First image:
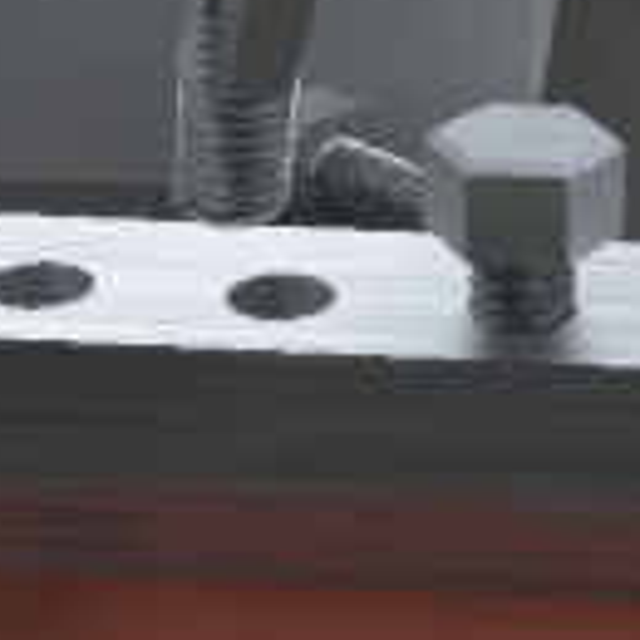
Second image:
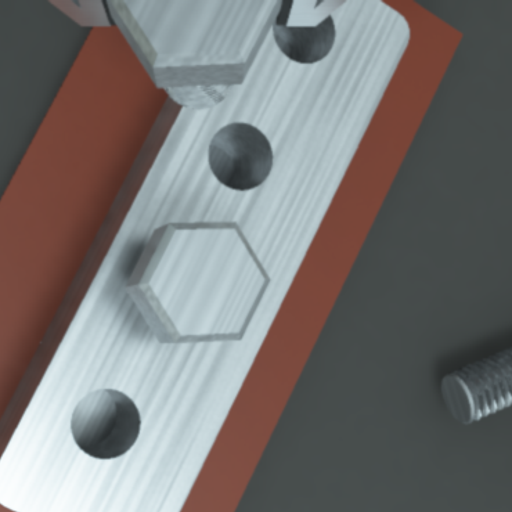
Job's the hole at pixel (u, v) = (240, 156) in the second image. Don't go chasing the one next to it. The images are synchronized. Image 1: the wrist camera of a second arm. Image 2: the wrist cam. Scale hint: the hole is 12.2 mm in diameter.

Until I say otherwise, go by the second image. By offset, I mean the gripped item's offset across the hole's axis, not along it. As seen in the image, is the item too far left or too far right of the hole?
Too far left
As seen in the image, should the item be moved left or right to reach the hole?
Right
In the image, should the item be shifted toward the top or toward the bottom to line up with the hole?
Toward the bottom
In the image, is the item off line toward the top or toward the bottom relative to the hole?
Toward the top
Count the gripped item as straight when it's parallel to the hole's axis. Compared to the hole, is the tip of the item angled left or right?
Right.
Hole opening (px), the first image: (280, 296)
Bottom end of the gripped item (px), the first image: (229, 195)
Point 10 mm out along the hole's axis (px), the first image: (279, 212)
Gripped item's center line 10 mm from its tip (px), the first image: (236, 117)
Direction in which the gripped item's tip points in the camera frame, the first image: [-0.18, 0.81, 0.56]
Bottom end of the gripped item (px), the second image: (198, 73)
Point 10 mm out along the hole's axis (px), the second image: (259, 146)
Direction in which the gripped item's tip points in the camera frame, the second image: [0.00, 0.00, 1.00]
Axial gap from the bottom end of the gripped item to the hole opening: 1.86 cm
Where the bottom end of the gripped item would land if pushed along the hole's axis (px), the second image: (169, 99)
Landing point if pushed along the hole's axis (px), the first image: (232, 360)
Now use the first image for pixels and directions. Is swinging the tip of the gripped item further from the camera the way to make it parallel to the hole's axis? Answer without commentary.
No
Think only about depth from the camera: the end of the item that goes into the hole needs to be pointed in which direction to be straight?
Toward the camera
